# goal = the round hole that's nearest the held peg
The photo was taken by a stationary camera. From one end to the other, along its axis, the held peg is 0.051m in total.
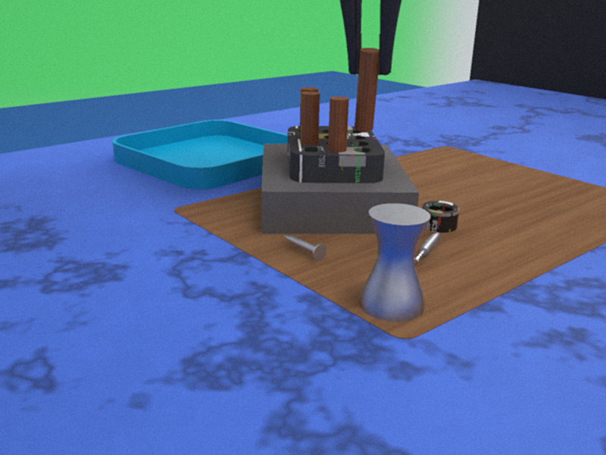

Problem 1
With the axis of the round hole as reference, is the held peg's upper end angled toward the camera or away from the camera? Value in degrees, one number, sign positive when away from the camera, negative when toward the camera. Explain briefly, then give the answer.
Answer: If it were straight, the held peg would be seen about 77° from end-on
It's seen about 69° from end-on
Its upper end leans 77 - 69 = 8° toward the camera, so its bottom points away from the camera
Answer: -8
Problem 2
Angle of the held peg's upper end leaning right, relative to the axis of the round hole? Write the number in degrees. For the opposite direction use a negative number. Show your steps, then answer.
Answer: Bottom at (363, 128)
50 mm back along its center line: (370, 51)
If it were straight, that would be at (368, 49)
The difference has a component of 2.1 px right
At about 1.62 px/mm, that's 2.1 / 1.62 = 1.3 mm
Its upper end leans asin(1.3 / 50) = 1° that way, so its bottom points left
Answer: +1
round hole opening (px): (363, 150)
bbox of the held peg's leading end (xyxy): [354, 124, 373, 131]
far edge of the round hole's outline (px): (363, 147)
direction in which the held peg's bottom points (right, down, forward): [-0.04, 0.86, 0.50]
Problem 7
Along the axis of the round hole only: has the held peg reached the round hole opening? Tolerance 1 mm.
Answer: no
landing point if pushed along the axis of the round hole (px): (362, 150)
